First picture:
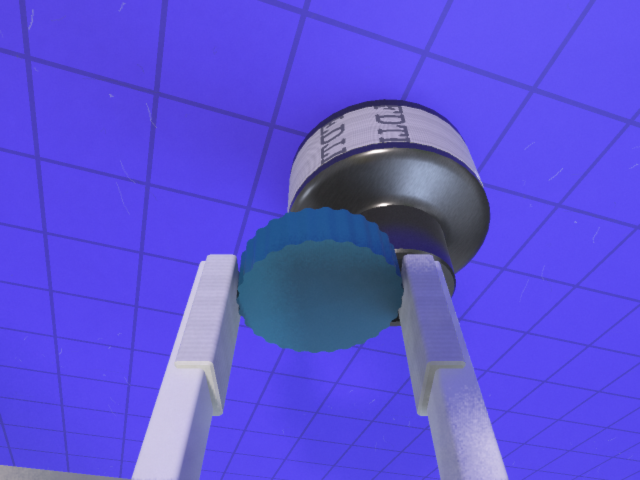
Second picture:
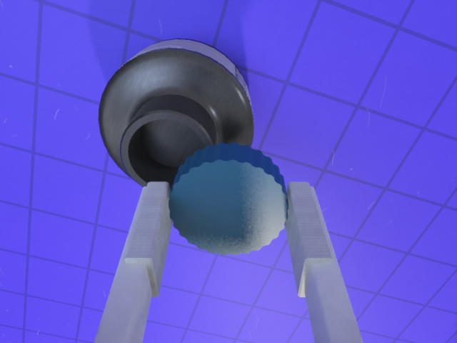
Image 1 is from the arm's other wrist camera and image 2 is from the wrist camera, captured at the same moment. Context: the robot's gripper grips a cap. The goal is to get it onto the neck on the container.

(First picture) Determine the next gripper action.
Tilt the cap's tail end 2.9 deg to the left and 2.5 deg away from the viewer, pivoting on its leading end. Shift the cap 20.0 mm to the right and 15.0 mm away from the viewer. Then guide it straight on.
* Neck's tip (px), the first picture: (396, 292)
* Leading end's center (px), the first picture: (318, 269)
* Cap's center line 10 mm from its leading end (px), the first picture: (320, 298)
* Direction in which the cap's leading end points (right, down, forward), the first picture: [-0.05, -0.65, 0.75]
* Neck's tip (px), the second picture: (167, 156)
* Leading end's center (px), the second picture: (229, 192)
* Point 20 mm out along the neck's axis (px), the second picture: (156, 186)
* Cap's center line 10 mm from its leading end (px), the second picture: (228, 209)
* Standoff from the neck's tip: 3.0 mm
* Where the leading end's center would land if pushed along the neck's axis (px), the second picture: (229, 187)
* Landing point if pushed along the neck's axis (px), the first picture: (318, 260)
